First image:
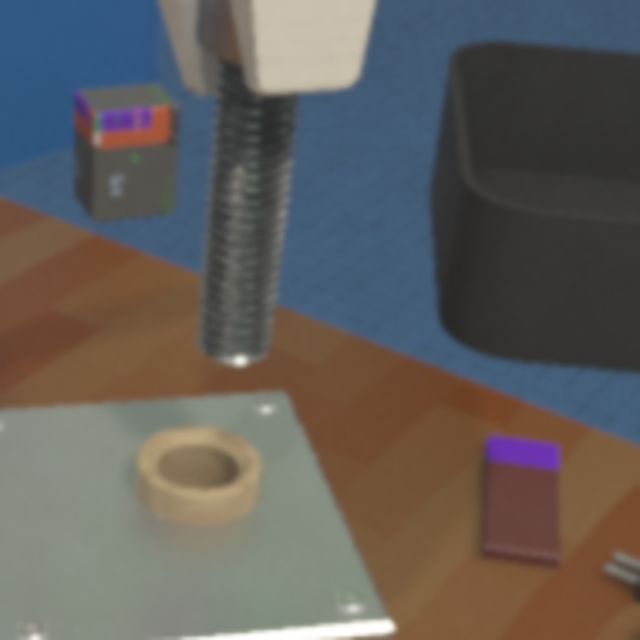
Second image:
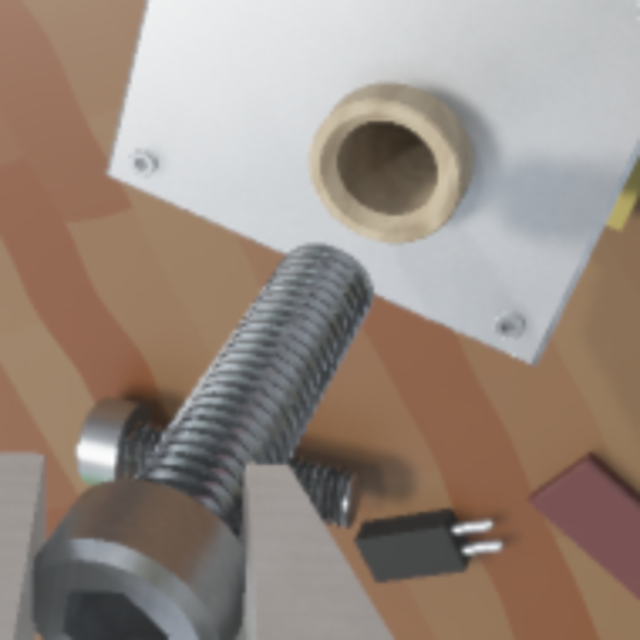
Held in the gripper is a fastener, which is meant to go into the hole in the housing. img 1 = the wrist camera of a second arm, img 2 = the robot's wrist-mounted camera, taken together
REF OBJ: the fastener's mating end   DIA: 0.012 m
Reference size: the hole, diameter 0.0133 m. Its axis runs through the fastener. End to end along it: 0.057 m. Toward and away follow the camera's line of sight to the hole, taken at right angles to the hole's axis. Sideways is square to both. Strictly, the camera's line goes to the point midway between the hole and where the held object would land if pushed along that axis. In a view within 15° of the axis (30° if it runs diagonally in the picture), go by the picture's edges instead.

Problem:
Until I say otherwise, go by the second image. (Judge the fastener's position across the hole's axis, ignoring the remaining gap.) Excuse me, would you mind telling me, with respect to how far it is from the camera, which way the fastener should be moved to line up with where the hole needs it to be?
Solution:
Nearer the camera
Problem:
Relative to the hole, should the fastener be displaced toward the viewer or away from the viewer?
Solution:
Toward the viewer
